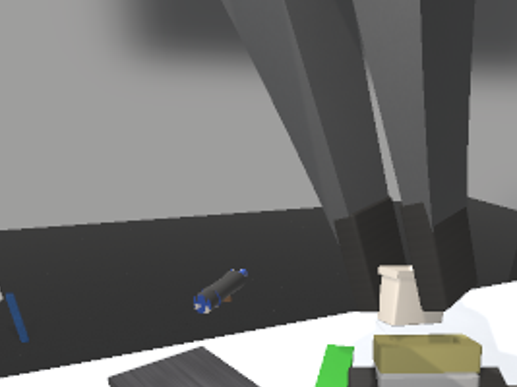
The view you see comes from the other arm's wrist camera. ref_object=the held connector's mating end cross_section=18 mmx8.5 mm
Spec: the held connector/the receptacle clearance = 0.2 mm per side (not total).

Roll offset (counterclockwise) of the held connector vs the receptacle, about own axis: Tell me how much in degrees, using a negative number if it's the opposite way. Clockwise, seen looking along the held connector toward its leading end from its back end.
26
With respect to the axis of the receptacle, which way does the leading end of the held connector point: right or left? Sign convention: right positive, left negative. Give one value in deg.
-5
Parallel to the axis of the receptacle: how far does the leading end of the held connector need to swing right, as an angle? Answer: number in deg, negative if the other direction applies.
5
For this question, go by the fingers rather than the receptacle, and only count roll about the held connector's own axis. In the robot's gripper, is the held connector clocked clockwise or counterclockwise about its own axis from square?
clockwise
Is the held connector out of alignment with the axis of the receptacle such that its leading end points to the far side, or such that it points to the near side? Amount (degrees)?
far side, 4°
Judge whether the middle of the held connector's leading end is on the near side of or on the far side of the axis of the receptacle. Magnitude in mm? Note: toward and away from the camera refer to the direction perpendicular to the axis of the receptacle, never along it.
Unclear from this view: probably between 4.0 mm to the far side and 16.0 mm to the far side. I'd look again from closer, or from another side.
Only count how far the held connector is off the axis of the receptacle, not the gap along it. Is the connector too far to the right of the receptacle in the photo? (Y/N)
N
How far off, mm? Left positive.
4.5 mm
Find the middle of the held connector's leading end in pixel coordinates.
(409, 321)
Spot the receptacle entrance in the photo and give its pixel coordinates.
(424, 340)
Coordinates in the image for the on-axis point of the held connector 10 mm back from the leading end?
(414, 287)
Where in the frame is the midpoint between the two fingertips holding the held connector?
(416, 298)
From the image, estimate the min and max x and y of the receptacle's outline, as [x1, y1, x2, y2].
[389, 336, 462, 344]
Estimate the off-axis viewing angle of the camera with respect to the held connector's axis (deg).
77°
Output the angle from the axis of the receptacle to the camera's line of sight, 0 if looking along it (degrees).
79°
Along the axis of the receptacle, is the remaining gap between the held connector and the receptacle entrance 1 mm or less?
no
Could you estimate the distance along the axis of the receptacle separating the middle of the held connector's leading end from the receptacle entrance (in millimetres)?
4.2 mm
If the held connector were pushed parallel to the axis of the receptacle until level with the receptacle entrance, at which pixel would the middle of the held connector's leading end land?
(408, 335)
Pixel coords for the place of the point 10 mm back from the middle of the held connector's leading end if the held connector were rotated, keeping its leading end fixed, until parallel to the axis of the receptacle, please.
(411, 286)
